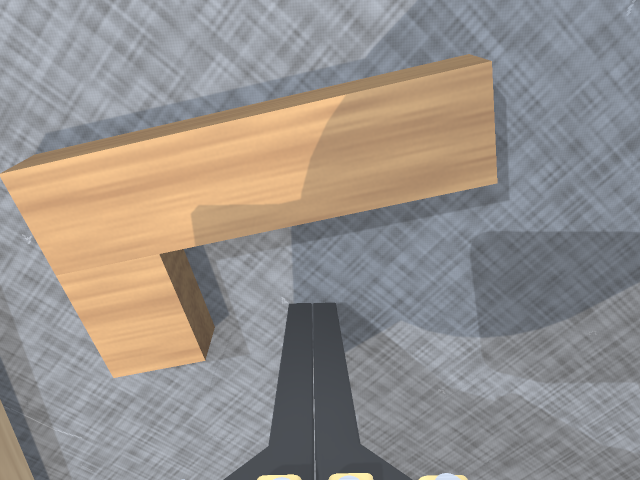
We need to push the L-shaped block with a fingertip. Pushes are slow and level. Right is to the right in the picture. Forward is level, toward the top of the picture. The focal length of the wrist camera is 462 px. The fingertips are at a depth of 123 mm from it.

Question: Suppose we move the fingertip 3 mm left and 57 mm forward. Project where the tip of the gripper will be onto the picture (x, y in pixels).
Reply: (296, 125)

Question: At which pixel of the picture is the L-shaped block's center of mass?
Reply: (225, 204)

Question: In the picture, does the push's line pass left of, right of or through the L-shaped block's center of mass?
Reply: Right of it

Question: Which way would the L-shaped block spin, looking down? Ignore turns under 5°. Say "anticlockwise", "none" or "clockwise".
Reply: anticlockwise
